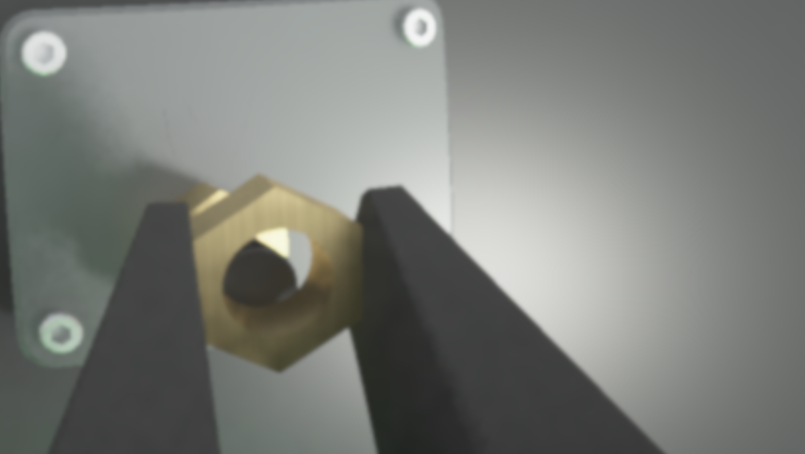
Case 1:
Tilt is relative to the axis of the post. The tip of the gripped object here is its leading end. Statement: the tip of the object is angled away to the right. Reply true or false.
true

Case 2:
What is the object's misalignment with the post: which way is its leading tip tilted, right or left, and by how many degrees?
Right, 9 degrees

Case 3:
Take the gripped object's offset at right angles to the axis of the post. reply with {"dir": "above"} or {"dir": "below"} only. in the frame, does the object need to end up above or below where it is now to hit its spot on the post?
{"dir": "below"}
